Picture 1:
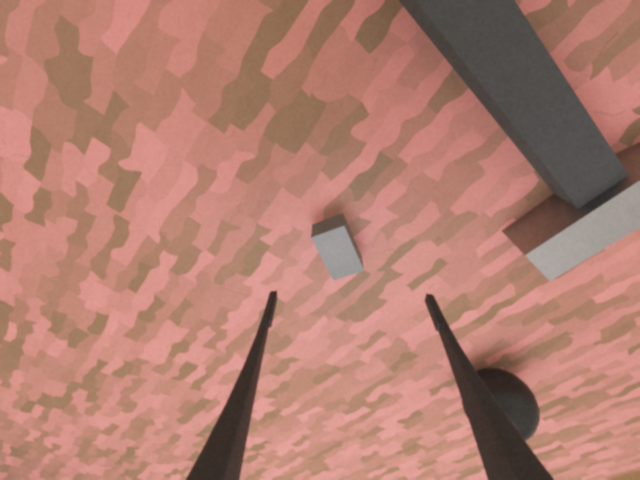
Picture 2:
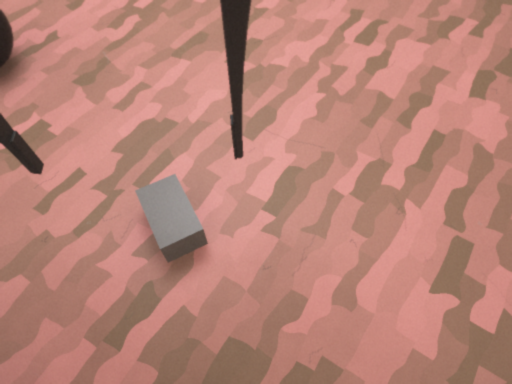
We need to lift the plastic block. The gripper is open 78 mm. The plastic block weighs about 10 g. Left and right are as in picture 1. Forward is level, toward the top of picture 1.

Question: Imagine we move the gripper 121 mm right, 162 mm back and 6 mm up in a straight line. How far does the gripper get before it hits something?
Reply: About 134 mm
